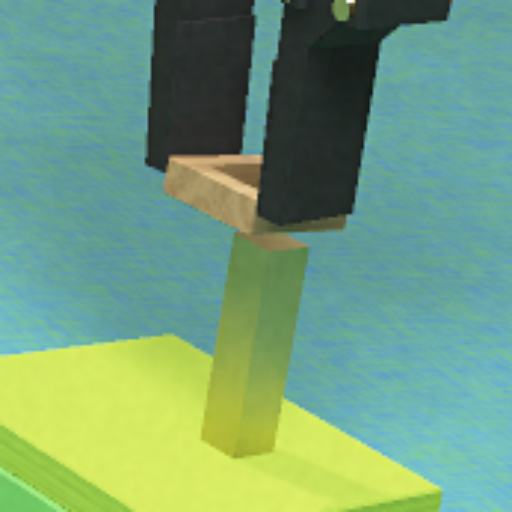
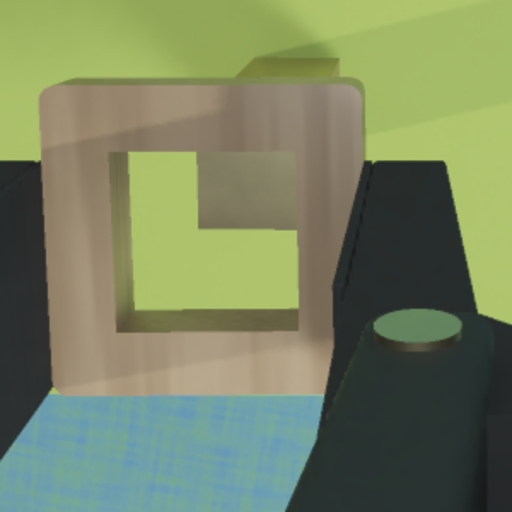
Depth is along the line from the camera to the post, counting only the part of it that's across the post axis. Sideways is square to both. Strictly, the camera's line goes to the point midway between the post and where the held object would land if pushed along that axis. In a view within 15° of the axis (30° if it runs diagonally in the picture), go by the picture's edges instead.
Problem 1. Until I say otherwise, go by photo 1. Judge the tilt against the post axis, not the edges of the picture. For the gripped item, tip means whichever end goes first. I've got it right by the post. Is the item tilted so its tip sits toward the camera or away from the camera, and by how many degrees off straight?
Tip toward the camera, 2°
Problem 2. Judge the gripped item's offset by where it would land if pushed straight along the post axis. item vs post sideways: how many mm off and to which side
5 mm, left
